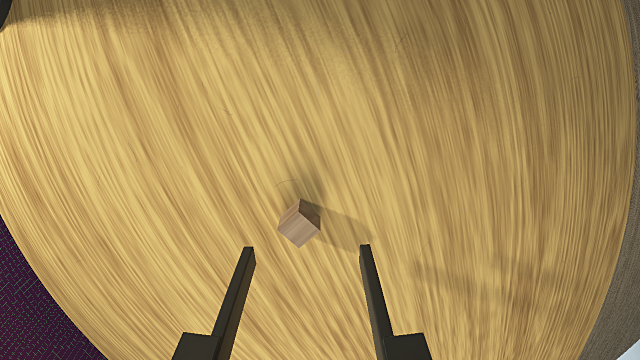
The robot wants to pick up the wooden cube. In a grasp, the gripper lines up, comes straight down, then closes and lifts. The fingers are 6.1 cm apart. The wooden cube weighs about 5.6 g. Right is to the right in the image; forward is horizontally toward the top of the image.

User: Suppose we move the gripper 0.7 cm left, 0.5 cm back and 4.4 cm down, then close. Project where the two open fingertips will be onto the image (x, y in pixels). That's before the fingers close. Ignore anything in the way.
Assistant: [257, 224] and [341, 223]

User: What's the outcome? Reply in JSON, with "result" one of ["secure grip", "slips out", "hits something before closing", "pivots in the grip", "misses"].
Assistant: {"result": "secure grip"}

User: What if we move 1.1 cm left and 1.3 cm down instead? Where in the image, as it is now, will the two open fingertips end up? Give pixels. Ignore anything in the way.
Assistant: [242, 242] and [339, 241]

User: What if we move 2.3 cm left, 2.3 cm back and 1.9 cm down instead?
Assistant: [231, 264] and [319, 265]

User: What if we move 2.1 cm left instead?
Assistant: [221, 253] and [322, 254]
